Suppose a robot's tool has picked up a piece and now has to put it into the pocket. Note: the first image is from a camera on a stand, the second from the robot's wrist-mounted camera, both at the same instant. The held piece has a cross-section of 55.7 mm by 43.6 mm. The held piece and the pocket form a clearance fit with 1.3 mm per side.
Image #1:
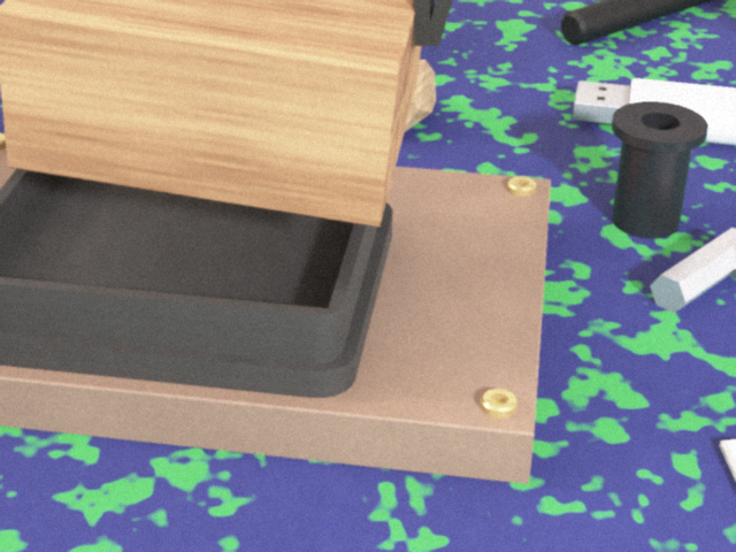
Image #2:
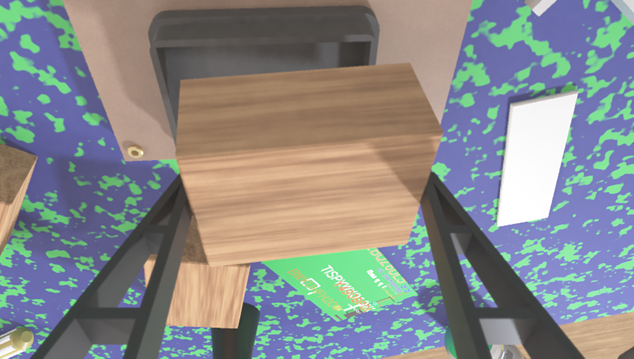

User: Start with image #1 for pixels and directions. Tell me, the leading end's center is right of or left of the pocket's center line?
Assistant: Right
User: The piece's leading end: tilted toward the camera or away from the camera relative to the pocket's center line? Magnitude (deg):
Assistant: Away, 6°
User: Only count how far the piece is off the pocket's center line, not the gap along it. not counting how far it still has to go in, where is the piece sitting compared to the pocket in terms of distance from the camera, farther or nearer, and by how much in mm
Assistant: farther, 1.2 mm
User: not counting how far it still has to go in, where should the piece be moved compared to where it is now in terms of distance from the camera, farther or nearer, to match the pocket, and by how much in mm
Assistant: nearer, 1.2 mm
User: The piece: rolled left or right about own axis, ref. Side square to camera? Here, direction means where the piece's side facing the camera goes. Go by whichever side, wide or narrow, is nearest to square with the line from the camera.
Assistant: Left
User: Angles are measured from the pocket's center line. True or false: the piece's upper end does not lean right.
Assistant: false
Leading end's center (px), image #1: [226, 124]
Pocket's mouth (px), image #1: [176, 214]
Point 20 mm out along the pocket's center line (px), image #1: [168, 102]
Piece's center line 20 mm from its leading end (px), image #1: [230, 10]
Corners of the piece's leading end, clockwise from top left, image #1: [101, 38], [412, 86], [376, 226], [13, 168]
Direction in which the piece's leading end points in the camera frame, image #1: [-0.08, 0.79, 0.61]
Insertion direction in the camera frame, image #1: [-0.02, 0.84, 0.54]
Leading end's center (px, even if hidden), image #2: [298, 134]
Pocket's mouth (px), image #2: [269, 113]
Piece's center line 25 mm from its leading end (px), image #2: [311, 206]
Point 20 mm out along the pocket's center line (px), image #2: [269, 157]
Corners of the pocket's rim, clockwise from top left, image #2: [155, 47], [371, 41], [358, 164], [188, 171]
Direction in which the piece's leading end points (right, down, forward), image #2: [-0.14, -0.75, 0.65]
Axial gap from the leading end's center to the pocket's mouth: 15.2 mm
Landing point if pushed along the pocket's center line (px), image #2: [296, 102]
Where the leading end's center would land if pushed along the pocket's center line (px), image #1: [230, 207]
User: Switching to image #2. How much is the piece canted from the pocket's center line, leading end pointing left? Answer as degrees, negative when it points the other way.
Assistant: +5
